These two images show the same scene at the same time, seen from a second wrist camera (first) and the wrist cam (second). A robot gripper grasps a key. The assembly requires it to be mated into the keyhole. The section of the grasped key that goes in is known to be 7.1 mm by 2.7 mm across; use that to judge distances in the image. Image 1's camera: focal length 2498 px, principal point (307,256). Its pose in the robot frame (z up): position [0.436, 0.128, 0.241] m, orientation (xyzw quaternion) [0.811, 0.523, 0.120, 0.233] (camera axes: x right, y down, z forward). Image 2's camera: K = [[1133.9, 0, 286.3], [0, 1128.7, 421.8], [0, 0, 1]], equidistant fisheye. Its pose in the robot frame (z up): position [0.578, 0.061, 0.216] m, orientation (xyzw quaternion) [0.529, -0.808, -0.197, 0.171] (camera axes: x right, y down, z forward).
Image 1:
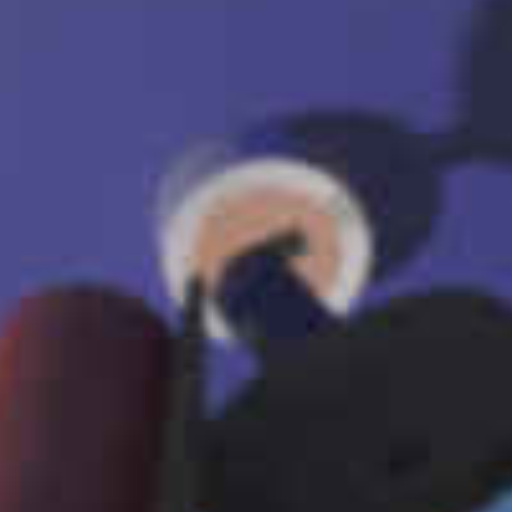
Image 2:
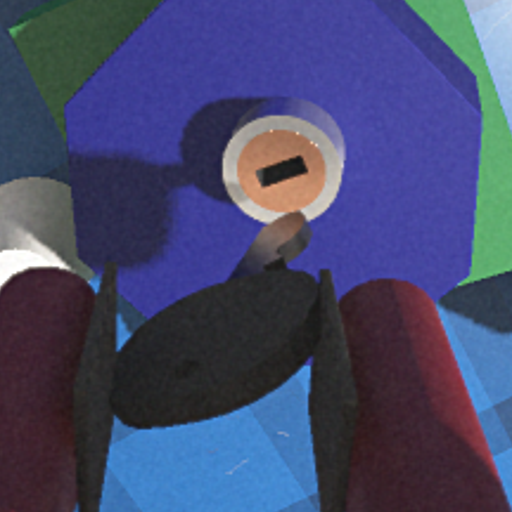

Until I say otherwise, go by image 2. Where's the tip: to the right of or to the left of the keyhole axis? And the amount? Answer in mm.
Right, 4 mm
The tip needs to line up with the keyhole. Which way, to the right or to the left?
Left
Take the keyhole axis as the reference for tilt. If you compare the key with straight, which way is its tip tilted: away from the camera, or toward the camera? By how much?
Toward the camera, 7.3 degrees
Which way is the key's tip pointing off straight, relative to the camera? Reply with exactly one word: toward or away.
toward
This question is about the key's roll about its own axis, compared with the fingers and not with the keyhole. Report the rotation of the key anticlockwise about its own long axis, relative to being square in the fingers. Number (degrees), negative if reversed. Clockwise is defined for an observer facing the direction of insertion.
28.0
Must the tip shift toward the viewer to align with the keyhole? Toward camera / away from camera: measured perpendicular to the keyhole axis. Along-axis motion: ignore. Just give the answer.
Yes
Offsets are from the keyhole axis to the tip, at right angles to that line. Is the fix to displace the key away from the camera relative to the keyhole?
No
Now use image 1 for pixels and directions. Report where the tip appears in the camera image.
(239,276)
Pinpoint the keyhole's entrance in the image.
(266,255)
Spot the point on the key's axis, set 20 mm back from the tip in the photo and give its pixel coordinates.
(317,368)
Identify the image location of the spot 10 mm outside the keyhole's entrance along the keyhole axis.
(279,308)
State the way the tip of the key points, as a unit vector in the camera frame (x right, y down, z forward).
[-0.31, -0.33, 0.89]
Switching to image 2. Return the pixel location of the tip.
(295,220)
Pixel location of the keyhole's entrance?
(281,171)
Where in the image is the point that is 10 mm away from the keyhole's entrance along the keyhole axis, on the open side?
(273,197)
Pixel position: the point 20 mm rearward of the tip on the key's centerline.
(248,293)
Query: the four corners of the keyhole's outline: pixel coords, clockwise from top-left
(254,170), (301,154), (308,172), (262,188)
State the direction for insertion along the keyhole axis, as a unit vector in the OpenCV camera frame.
[0.11, -0.56, 0.82]
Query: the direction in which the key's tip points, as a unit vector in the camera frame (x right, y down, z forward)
[0.30, -0.60, 0.74]
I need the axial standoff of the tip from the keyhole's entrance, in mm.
10 mm
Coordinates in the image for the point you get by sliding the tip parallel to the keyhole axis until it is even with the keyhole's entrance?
(302,192)
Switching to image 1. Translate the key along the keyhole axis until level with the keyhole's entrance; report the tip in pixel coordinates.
(227,224)
